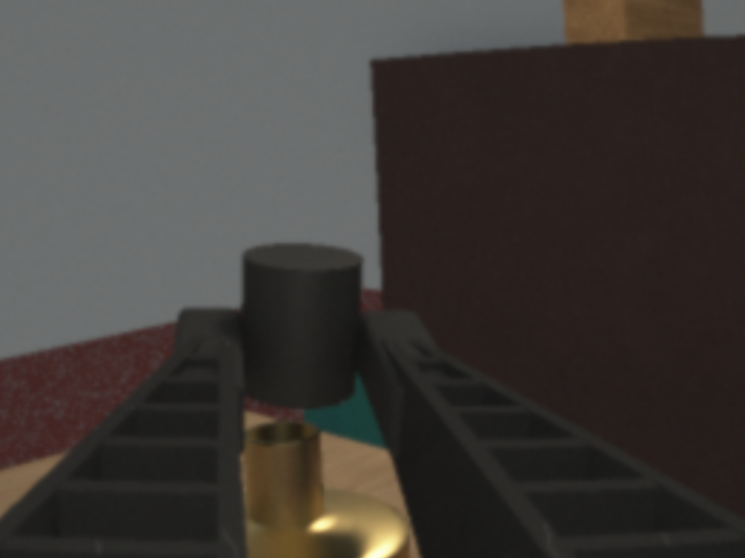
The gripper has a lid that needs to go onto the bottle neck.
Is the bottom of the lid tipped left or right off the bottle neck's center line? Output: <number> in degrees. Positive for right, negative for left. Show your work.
Bottom at (297, 388)
20 mm back along its center line: (302, 261)
If it were straight, that would be at (290, 259)
The difference has a component of 12.4 px right
At about 6.73 px/mm, that's 12.4 / 6.73 = 1.8 mm
Its back end leans asin(1.8 / 20) = 5° that way, so its bottom points left
=> -5

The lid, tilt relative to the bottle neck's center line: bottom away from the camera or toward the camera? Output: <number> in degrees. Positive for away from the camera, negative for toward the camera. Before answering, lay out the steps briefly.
If it were straight, the lid would be seen about 74° from end-on
It's seen about 70° from end-on
Its back end leans 74 - 70 = 4° toward the camera, so its bottom points away from the camera
=> 4

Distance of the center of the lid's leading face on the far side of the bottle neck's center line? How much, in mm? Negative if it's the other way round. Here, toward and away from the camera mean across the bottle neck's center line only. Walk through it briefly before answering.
Bottom at (297, 388), bottle neck at (281, 431)
Gap along the axis ≈ 4.4 mm
Pushed straight on, it lands at (298, 416)
Its miss has a component of 14.6 px away from the camera
Scale that way ≈ 1.99 px/mm
Offset = 14.6 / 1.99 = 7.3 mm
=> 7.3

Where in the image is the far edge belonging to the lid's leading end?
(296, 370)

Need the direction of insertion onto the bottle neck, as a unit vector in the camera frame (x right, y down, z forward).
[0.06, 0.98, 0.17]

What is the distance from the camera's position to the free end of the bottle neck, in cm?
15.0 cm

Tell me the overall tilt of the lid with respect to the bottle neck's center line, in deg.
7
